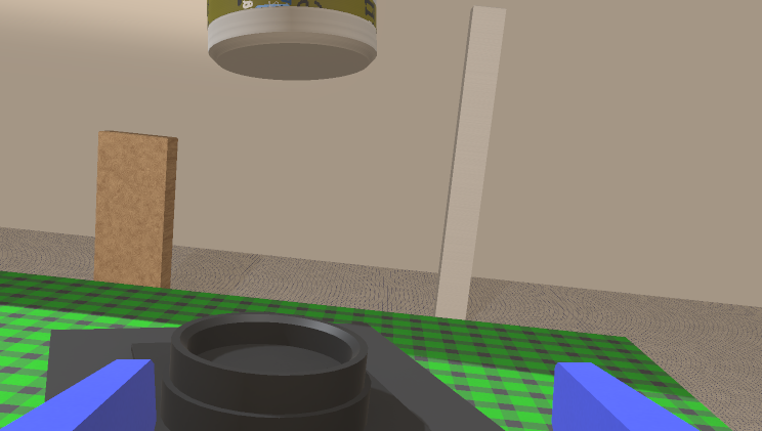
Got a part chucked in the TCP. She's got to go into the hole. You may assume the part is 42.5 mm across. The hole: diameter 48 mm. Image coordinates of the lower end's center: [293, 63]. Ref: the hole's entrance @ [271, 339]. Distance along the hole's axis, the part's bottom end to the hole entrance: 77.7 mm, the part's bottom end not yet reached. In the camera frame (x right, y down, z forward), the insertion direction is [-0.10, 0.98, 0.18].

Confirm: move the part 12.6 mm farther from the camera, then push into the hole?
Not yet. Tilt the part's rear end 6° right and 9° closer to the camera, pivoting on its lower end. Then make that move, and push it straight in.
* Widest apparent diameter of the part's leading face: 152 px
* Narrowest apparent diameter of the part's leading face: 37 px
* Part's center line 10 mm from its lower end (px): [293, 24]
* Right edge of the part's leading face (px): [368, 64]
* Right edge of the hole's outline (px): [352, 344]
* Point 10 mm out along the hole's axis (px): [274, 306]
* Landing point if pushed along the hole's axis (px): [270, 354]
